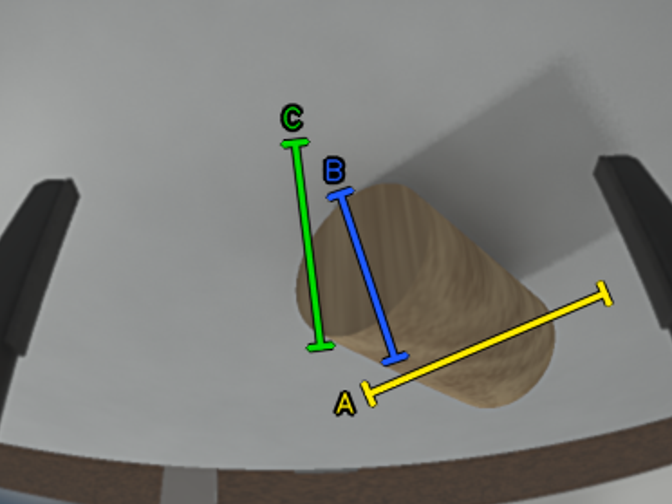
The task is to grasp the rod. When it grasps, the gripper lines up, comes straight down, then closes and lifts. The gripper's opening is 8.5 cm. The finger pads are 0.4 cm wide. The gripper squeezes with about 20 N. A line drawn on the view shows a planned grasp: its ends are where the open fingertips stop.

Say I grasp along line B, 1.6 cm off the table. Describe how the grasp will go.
It slips out as the fingers close.
